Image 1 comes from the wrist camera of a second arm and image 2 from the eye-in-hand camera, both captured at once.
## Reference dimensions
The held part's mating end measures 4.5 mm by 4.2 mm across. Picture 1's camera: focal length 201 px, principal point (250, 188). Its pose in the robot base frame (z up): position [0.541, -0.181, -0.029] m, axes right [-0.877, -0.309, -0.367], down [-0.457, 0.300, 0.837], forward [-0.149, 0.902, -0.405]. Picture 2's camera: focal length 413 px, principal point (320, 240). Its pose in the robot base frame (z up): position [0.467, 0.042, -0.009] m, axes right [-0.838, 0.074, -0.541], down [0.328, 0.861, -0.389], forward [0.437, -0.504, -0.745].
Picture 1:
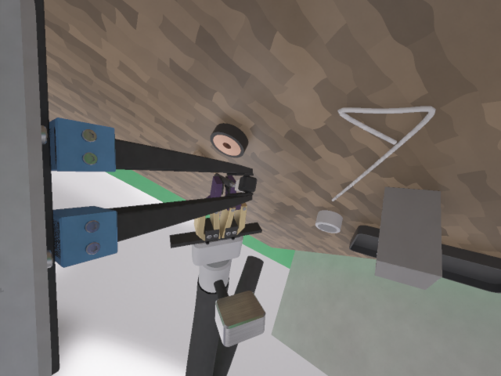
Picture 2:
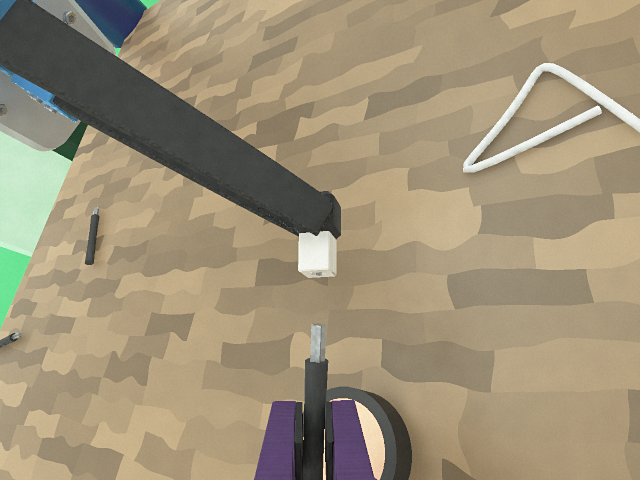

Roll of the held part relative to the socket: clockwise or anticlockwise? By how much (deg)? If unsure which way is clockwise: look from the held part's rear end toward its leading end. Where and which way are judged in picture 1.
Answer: Hard to tell from this view: probably between 18° clockwise and 31° anticlockwise. I'd look again from closer, or from another side.
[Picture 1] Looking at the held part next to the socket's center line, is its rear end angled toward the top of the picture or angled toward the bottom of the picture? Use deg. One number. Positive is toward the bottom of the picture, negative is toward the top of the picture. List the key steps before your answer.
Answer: Leading end at (234, 185)
30 mm back along its center line: (224, 180)
If it were straight, that would be at (225, 188)
The difference has a component of 8.0 px toward the top of the picture
At about 0.89 px/mm, that's 8.0 / 0.89 = 9.0 mm
Its rear end leans asin(9.0 / 30) = 17° that way, so its leading end points toward the bottom of the picture
=> -17
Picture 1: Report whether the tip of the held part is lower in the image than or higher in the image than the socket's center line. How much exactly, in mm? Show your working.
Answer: Leading end at (234, 185), socket at (240, 186)
Gap along the axis ≈ 14.3 mm
Pushed straight in, it lands at (240, 184)
Its miss has a component of 2.0 px toward the top of the picture
Scale that way ≈ 1.08 px/mm
Offset = 2.0 / 1.08 = 1.9 mm
=> 1.9 mm higher
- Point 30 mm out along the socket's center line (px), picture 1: (229, 189)
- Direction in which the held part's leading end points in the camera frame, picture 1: [0.44, 0.21, -0.87]
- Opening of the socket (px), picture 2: (317, 273)
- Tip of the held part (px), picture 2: (318, 324)
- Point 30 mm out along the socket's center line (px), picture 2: (317, 382)
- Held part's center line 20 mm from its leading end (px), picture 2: (315, 394)
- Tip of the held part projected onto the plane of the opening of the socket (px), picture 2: (318, 275)
